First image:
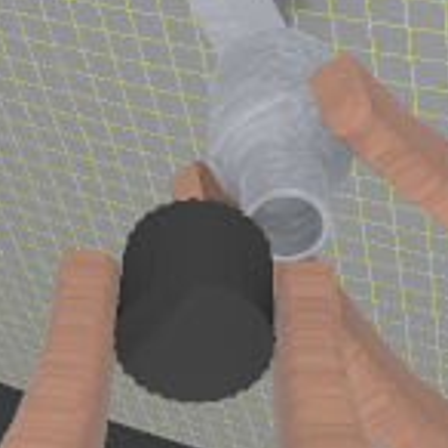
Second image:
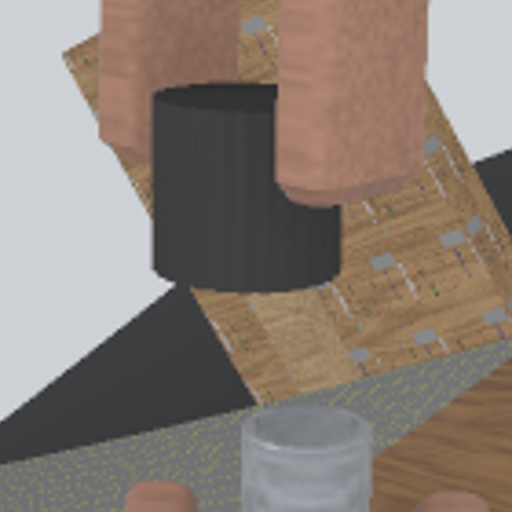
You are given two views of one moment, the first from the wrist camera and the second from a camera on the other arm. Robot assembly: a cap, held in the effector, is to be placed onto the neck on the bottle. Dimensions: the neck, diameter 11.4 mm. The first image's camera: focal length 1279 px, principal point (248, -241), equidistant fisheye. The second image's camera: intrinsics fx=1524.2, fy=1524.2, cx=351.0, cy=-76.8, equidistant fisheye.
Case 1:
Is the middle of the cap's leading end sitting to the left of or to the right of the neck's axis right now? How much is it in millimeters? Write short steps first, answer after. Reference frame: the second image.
Leading end at (246, 267), neck at (307, 426)
Gap along the axis ≈ 11.7 mm
Pushed straight on, it lands at (244, 387)
Its miss has a component of 63.0 px to the left
Scale that way ≈ 11.1 px/mm
Offset = 63.0 / 11.1 = 5.7 mm
Final answer: left, 5.7 mm

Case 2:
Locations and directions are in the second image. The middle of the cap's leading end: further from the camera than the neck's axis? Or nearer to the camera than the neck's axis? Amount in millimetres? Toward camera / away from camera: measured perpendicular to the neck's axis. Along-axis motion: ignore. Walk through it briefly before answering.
The second image: leading end at (246, 267), neck at (307, 426)
The first image: leading end at (197, 258), neck at (286, 226)
Let g be the gap along the axis, d the offset away from the second image's camera, and s the offset to the right in the second image
s ≈ -5.7 mm
In the second image it looks 14.5 mm out along the axis: 0.93 g + 0.36 d + 0.01 s = 14.5
In the first image it looks 3.2 mm out along the axis: 0.57 g - 0.65 d - 0.5 s = 3.2
Solving: g = 11.8 mm, d = 9.8 mm
Final answer: further, 9.8 mm

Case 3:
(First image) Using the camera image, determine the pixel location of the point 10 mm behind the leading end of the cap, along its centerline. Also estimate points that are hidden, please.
(195, 311)

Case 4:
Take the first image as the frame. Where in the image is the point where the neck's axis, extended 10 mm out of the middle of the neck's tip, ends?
(289, 273)

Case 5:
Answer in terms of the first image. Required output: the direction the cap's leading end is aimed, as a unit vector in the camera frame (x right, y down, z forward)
[-0.01, -0.25, 0.97]

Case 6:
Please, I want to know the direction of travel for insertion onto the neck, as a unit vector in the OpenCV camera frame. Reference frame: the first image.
[-0.01, -0.25, 0.97]

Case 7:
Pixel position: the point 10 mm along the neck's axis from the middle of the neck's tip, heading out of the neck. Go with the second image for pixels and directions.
(309, 318)

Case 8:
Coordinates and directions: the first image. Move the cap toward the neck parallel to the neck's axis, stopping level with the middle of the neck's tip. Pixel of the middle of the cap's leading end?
(200, 203)
